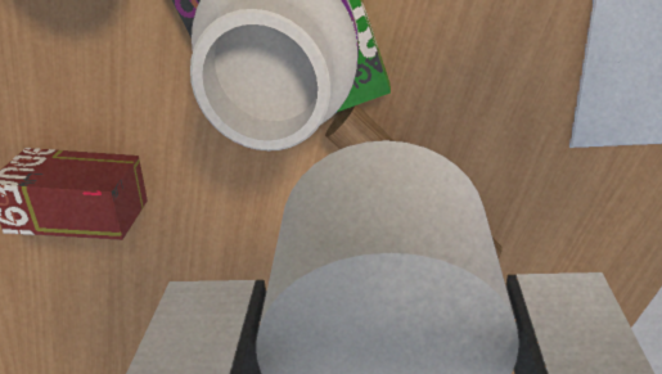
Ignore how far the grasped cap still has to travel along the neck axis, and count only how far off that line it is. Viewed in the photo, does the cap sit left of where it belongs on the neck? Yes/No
No
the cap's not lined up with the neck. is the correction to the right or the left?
to the left
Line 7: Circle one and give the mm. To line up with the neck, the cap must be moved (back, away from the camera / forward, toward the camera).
Forward, toward the camera, 3 mm
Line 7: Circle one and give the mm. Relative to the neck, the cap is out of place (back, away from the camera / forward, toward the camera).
Back, away from the camera, 3 mm
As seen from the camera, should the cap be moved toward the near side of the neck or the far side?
near
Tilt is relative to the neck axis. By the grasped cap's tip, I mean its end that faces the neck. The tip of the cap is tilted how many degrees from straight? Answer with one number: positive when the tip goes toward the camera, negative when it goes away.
+2°
